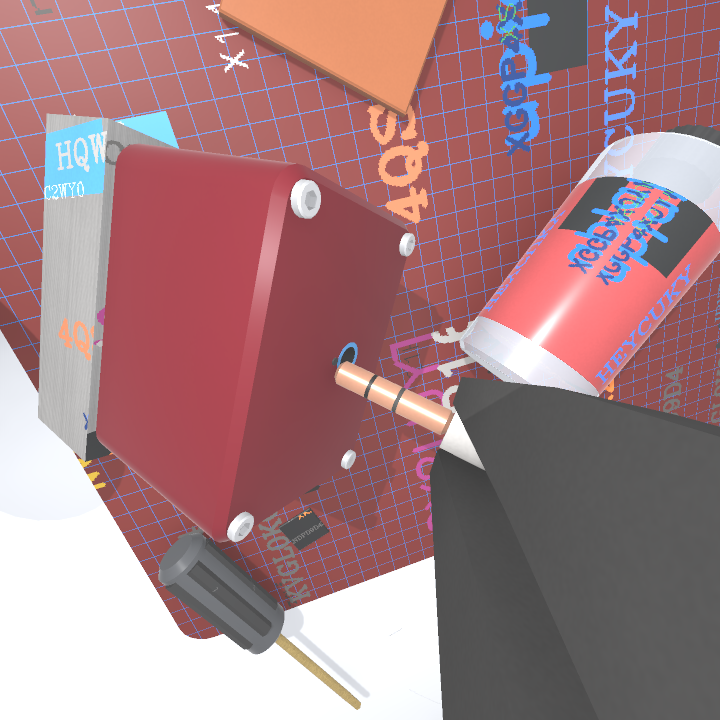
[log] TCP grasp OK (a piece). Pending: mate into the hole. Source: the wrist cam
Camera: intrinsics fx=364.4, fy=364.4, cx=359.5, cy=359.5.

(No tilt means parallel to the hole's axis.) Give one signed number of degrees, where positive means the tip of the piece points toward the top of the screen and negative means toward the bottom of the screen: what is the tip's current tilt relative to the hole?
2
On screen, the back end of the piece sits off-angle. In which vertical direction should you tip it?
Up
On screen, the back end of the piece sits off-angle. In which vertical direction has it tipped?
Down
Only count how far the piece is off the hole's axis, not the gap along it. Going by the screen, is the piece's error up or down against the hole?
The error is down on the screen.
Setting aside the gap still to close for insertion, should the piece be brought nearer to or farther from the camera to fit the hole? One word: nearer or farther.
farther
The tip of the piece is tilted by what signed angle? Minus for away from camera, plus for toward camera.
+11°
